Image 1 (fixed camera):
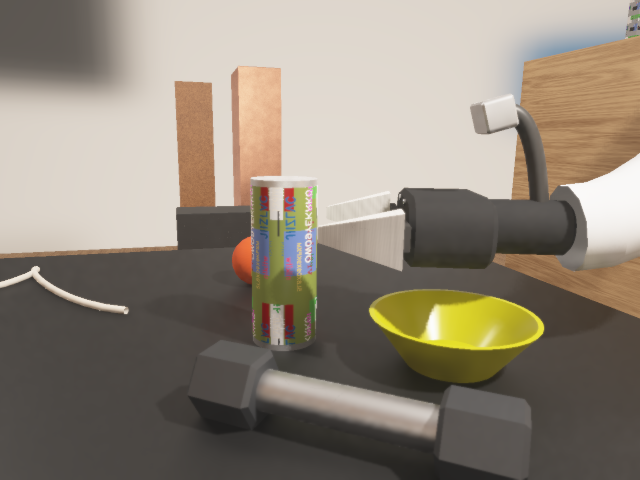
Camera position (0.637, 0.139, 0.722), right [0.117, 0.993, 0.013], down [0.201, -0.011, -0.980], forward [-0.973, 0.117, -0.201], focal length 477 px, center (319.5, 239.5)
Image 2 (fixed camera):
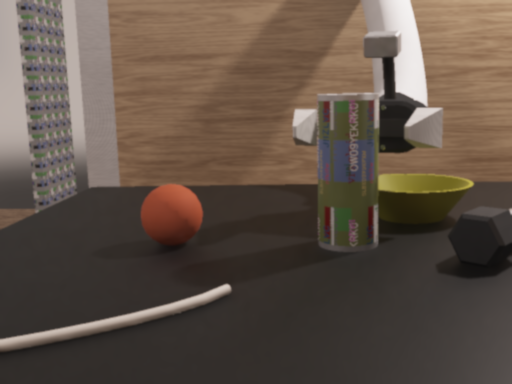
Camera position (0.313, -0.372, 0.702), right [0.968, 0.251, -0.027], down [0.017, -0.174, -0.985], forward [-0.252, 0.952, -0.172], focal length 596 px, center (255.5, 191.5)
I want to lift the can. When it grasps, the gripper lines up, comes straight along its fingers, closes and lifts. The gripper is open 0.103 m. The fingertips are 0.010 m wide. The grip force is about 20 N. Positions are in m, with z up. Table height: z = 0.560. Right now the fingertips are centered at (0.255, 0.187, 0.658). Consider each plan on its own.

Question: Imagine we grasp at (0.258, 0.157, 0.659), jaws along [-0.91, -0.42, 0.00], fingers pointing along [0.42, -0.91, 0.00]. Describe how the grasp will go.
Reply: It's held firmly, and lifts cleanly.

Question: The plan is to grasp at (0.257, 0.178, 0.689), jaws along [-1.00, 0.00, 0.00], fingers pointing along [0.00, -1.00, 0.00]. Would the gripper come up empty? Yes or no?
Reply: Yes

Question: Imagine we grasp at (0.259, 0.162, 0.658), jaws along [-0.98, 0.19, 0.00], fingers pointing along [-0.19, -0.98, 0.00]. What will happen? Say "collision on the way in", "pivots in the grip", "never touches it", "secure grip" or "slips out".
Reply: secure grip

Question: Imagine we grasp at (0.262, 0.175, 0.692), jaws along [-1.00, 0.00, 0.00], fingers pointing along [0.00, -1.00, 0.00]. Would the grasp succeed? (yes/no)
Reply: no

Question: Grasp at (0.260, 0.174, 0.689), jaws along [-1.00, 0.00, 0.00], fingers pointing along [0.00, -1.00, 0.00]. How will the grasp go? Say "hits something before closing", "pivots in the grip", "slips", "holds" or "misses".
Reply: slips

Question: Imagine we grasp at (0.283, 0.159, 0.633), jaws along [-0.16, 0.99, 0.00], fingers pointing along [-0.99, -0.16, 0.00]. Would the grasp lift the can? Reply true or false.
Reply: false

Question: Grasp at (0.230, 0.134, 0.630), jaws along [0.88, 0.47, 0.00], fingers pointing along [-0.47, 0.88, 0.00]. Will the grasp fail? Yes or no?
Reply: Yes

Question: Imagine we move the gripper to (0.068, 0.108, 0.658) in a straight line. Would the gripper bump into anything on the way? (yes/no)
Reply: yes

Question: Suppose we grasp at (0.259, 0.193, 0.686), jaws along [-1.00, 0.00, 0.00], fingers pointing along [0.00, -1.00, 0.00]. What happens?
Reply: The fingers miss it, and close on air.

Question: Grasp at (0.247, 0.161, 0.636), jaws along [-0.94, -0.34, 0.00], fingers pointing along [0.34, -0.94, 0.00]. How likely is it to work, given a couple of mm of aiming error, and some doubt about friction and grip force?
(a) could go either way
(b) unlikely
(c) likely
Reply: a

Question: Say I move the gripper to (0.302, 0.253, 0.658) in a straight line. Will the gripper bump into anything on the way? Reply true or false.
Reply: false

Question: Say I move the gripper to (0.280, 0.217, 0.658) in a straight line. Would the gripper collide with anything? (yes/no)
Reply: no
